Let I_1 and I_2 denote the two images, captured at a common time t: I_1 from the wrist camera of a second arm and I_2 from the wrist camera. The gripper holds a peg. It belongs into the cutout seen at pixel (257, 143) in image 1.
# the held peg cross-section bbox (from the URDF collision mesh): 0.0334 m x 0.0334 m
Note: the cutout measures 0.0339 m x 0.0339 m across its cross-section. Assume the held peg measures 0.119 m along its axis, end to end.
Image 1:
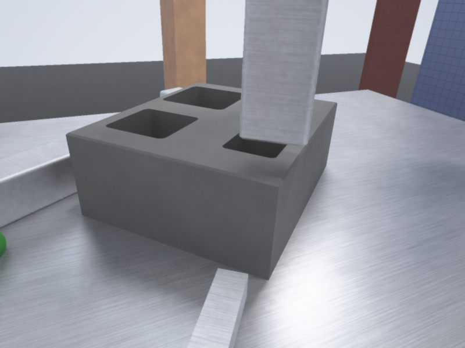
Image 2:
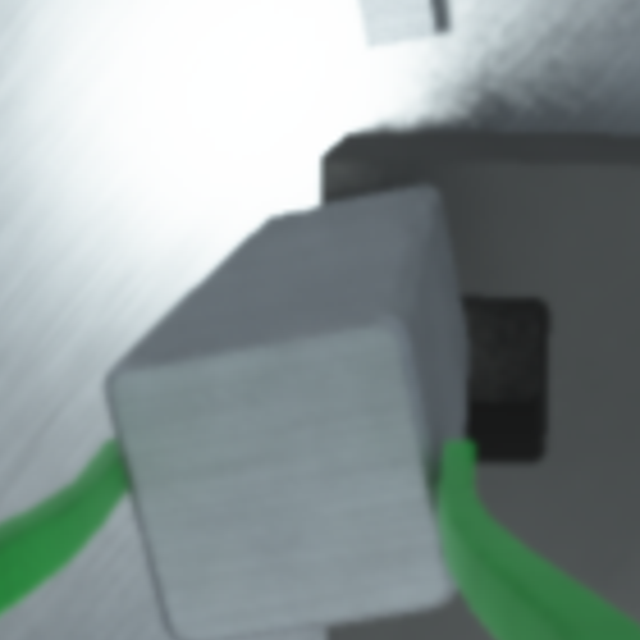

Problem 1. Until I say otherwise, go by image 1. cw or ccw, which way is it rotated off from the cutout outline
ccw

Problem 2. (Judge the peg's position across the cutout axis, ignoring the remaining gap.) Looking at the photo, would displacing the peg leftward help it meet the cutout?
Yes

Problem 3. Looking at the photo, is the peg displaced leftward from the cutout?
No

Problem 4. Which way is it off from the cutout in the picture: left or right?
Right

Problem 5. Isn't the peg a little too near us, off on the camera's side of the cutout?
Yes

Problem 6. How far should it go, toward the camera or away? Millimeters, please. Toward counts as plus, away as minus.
-25.9 mm

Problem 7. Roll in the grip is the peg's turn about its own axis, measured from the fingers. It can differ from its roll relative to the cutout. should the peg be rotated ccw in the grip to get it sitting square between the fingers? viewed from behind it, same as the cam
no

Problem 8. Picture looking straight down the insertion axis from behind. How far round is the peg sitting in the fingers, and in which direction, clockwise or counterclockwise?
10.8° counterclockwise
